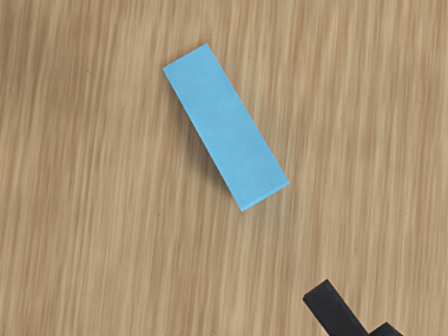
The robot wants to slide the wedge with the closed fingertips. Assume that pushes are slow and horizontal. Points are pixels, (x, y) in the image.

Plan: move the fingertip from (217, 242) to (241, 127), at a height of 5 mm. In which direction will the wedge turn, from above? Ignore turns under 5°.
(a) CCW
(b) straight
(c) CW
a
